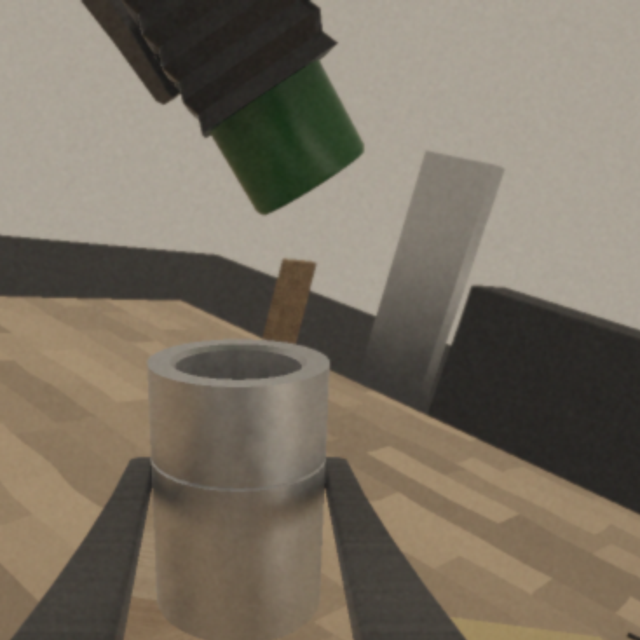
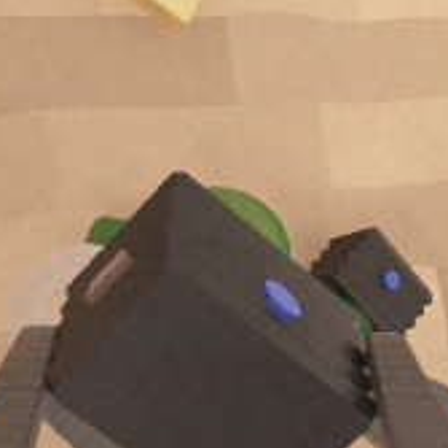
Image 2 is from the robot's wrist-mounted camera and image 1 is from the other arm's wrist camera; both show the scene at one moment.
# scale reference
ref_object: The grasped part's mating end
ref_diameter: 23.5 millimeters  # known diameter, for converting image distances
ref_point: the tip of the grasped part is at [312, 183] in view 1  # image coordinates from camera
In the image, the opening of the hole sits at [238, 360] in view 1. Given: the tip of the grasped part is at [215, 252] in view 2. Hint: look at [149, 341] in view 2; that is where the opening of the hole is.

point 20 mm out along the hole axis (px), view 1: [238, 255]
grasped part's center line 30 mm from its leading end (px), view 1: [228, 34]
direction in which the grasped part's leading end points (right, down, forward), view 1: [0.53, 0.80, 0.29]
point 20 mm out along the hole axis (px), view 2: [183, 351]
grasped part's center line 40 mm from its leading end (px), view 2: [212, 391]
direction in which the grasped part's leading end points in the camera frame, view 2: [0.00, -0.46, 0.89]
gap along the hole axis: 32.3 mm
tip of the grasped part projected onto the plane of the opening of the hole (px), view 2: [156, 250]
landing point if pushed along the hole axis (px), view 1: [306, 348]

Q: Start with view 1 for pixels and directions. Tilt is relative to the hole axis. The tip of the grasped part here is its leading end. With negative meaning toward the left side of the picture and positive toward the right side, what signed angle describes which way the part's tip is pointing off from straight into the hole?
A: +32°

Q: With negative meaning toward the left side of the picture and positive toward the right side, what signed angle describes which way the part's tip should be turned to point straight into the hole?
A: -32°

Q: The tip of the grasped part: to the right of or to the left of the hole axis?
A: right

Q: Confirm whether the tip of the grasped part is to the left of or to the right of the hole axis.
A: right

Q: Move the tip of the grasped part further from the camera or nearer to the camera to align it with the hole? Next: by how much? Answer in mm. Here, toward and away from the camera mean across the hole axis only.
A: nearer, 10.0 mm

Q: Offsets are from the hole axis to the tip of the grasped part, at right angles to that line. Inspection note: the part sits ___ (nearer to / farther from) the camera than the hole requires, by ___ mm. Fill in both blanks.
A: Farther from, 10.0 mm

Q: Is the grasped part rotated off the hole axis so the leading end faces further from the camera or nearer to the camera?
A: further

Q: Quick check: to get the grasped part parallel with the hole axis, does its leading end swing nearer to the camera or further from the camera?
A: nearer
